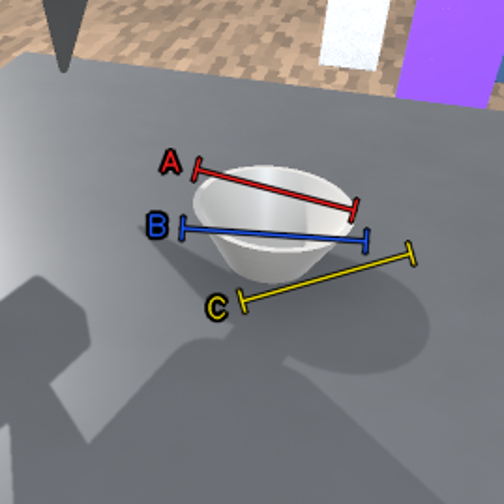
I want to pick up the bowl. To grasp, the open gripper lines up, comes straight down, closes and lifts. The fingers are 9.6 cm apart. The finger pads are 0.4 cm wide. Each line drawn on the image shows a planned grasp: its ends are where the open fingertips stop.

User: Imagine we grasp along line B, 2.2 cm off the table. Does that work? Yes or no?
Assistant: Yes
